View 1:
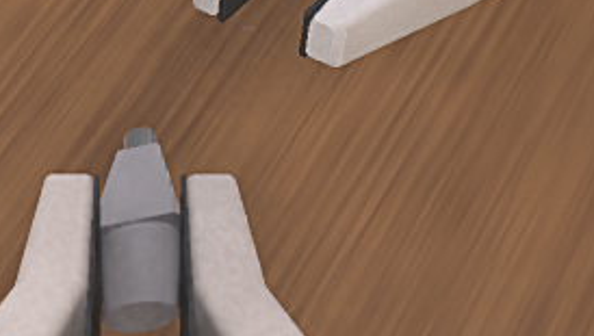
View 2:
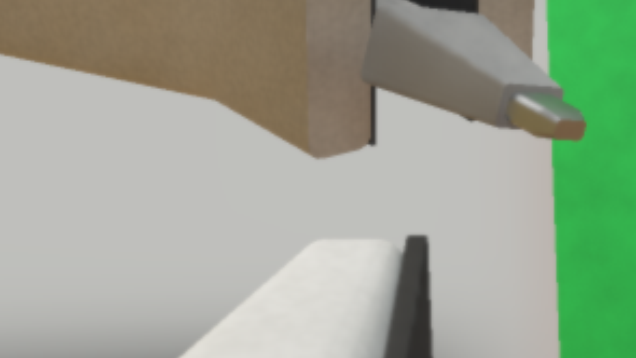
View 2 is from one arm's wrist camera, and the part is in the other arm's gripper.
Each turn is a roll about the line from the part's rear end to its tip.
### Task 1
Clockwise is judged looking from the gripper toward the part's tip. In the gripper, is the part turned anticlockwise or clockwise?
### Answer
Anticlockwise

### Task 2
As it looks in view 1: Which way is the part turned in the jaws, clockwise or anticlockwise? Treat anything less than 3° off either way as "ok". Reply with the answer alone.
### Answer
Anticlockwise

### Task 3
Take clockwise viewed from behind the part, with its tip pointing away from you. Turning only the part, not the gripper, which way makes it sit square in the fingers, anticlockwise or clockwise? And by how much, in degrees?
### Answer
15° clockwise
